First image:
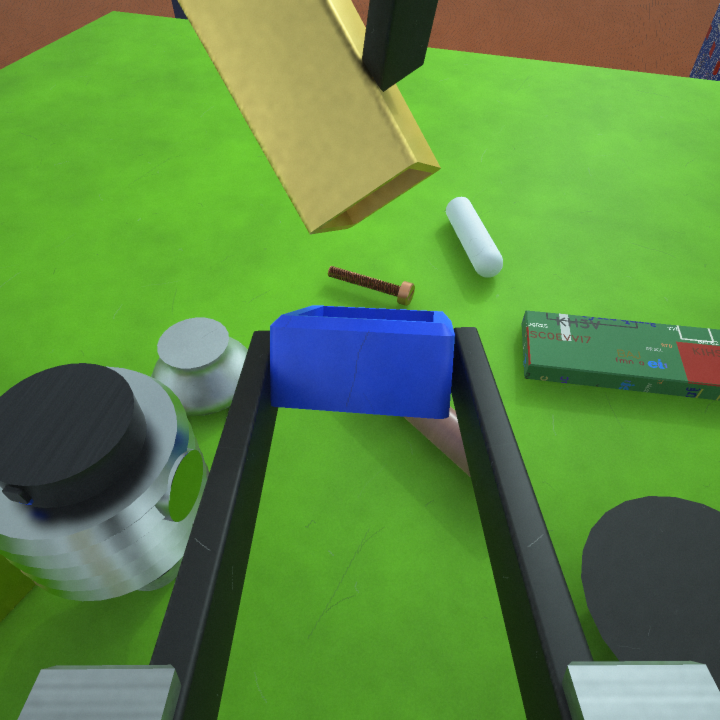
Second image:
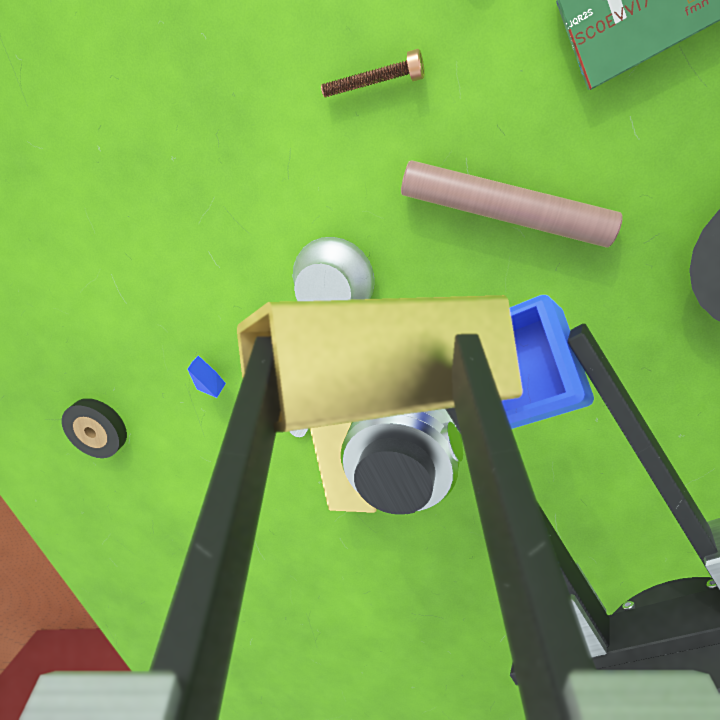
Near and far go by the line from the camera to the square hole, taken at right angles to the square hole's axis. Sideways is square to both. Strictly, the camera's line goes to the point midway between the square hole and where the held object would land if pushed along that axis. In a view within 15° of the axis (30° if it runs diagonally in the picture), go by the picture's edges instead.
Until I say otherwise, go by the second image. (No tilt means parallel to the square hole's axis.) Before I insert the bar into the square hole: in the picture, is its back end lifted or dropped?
Dropped
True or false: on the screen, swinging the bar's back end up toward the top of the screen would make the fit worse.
False
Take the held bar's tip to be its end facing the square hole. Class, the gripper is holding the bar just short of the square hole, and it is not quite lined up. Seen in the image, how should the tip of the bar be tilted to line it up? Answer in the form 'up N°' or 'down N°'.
down 21°
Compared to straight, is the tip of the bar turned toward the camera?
Yes
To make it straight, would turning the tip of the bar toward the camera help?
No
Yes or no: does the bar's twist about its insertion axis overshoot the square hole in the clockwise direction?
Yes
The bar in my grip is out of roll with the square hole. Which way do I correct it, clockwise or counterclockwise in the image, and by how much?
Counterclockwise, by 13°.
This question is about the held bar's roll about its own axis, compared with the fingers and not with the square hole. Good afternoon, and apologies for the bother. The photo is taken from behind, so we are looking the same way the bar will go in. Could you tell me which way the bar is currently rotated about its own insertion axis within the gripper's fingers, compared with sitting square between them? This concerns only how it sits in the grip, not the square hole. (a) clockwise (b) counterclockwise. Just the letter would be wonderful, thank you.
b
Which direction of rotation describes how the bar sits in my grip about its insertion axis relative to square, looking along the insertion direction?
Counterclockwise
